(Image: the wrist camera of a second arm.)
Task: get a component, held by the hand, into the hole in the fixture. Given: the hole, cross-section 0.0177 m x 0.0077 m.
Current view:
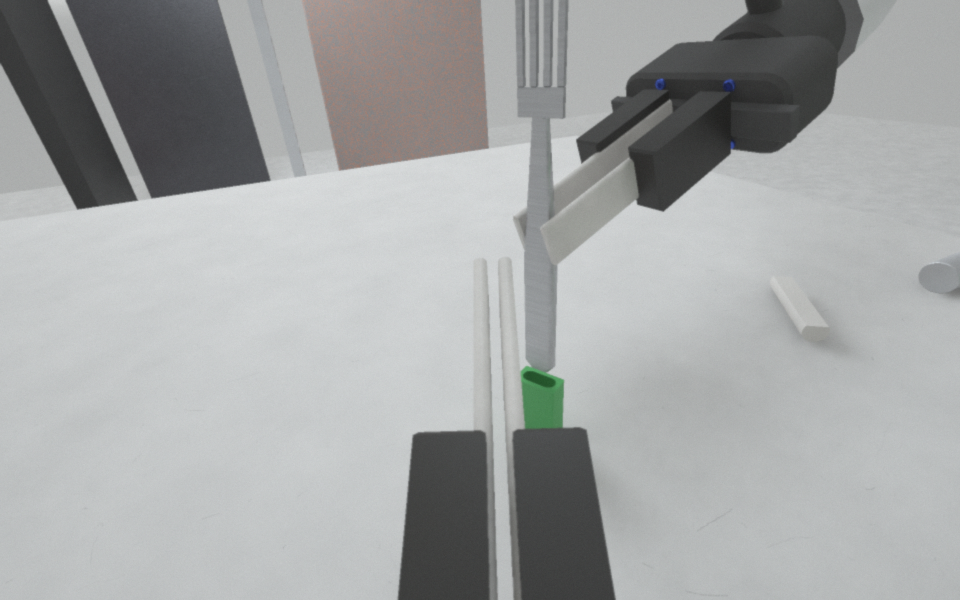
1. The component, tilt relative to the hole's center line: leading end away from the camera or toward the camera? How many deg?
away, 0.1°
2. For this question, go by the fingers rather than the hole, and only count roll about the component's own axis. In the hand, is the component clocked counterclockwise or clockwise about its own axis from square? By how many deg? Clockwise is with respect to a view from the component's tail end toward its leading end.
counterclockwise, 19.5°
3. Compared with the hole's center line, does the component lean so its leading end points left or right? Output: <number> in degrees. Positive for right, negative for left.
-0.1
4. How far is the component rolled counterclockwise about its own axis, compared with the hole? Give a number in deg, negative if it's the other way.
0.0
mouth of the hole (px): (539, 379)
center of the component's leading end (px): (540, 368)
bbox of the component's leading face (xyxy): [531, 364, 549, 372]
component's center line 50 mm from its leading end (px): (540, 276)
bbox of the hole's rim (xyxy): [522, 370, 555, 387]
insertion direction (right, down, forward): [0.07, 0.87, 0.49]
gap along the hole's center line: 7.3 mm
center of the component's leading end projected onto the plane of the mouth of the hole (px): (540, 379)
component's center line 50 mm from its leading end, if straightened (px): (540, 276)
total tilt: 0.1°
